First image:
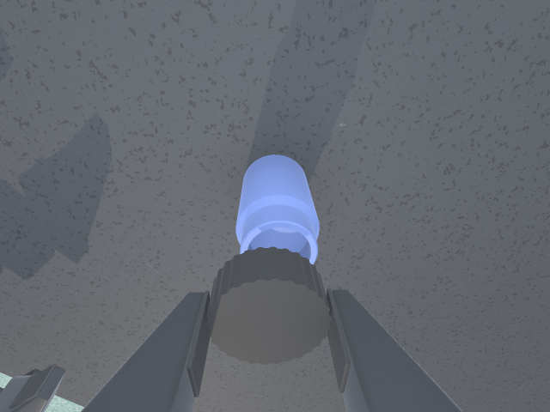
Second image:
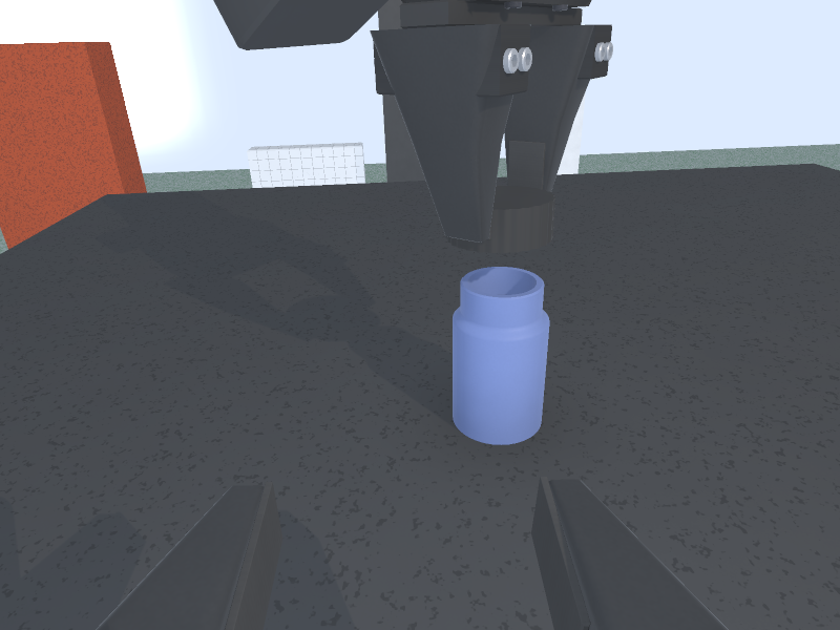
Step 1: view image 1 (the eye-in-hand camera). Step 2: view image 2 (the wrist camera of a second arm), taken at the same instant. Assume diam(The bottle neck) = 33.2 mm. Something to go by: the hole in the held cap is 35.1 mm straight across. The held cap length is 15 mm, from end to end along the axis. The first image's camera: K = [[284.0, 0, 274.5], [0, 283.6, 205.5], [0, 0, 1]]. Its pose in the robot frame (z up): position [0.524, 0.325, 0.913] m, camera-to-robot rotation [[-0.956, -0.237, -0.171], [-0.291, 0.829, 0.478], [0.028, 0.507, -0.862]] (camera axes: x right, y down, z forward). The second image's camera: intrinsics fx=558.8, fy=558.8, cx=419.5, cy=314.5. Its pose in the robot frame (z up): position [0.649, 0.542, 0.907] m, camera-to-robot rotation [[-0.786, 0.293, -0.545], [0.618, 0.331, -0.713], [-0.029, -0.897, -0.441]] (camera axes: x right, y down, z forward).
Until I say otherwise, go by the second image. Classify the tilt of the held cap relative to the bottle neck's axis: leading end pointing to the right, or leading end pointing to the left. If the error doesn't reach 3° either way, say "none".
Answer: none
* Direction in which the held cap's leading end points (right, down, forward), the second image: [0.04, 0.91, 0.41]
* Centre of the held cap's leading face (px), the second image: [498, 236]
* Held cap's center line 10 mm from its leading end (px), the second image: [499, 210]
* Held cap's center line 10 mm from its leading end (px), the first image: [268, 313]
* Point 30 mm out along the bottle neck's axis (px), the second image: [504, 207]
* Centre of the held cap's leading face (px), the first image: [268, 290]
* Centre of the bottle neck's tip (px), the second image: [501, 281]
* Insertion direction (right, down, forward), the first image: [-0.03, -0.51, 0.86]
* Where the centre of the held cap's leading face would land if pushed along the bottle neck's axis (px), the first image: [267, 254]
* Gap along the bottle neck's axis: 20 mm
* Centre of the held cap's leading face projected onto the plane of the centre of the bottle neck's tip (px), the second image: [497, 285]
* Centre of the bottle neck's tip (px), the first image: [279, 253]
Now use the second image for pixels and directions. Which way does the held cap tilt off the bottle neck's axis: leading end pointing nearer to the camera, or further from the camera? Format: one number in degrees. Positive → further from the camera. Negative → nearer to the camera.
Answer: -1.8
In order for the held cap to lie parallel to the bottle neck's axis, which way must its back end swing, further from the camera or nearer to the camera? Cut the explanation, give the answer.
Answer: Nearer
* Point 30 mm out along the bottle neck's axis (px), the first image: [282, 312]
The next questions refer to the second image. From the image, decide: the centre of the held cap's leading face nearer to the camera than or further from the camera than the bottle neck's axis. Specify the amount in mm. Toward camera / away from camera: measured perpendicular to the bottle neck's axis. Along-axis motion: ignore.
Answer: 5 mm nearer
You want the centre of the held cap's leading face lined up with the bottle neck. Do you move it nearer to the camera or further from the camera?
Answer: Further
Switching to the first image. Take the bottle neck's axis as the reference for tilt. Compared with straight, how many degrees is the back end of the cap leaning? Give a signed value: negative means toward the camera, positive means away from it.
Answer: -1.8°
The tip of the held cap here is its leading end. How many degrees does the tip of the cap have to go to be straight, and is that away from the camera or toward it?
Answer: 1.8°, toward the camera
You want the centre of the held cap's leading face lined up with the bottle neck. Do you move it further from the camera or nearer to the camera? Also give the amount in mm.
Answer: 0 mm
